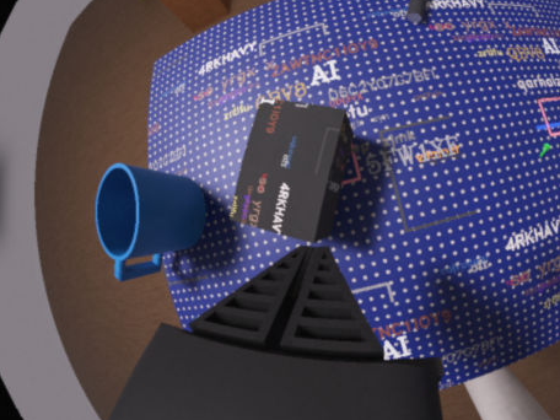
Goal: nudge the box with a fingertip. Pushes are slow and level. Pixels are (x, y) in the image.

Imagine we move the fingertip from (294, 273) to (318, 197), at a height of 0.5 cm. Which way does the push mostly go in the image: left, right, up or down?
up

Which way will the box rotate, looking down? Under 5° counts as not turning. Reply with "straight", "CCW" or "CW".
CCW
